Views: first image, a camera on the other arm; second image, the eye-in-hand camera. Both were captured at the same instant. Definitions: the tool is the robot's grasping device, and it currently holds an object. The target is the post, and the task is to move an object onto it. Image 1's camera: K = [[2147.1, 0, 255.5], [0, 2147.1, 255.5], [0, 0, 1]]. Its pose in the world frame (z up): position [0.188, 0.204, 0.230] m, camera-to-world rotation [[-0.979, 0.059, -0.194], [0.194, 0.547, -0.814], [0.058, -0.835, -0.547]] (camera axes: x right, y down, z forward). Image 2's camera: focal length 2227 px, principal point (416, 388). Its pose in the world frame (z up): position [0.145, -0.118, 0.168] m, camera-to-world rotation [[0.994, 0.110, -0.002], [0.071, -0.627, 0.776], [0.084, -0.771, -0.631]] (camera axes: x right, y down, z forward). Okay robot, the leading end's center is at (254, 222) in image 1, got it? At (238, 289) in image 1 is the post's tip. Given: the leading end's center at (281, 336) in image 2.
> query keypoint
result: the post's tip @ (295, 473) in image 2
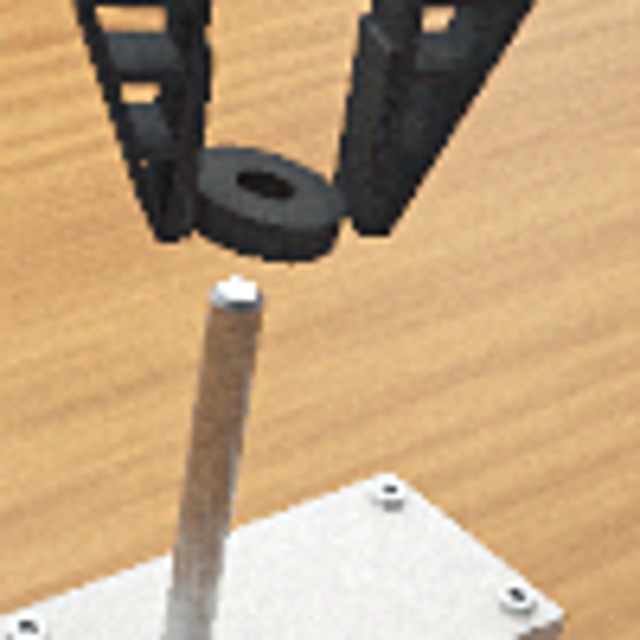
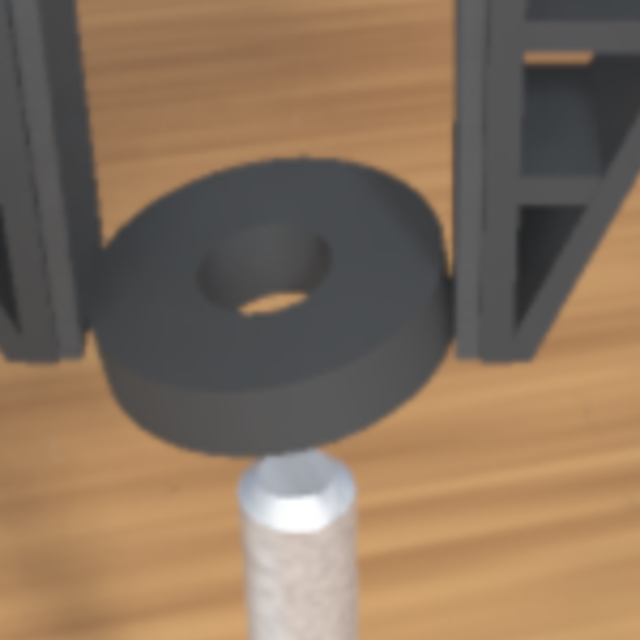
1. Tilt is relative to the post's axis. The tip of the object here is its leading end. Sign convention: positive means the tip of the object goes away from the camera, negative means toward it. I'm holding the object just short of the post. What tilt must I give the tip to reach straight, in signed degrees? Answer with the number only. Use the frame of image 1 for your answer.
3.7
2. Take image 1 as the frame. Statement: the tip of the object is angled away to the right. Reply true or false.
false
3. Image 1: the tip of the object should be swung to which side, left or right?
right
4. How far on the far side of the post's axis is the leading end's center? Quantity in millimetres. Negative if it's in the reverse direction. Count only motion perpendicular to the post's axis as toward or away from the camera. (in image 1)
-0.6
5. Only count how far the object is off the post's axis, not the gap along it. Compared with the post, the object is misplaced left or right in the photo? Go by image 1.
Right
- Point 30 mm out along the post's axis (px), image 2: (275, 59)
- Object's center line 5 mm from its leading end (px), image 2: (265, 271)
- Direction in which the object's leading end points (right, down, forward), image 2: [0.14, 0.73, 0.66]
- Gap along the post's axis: 10.3 mm
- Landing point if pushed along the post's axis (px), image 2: (288, 464)
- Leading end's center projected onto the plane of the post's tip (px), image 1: (244, 292)
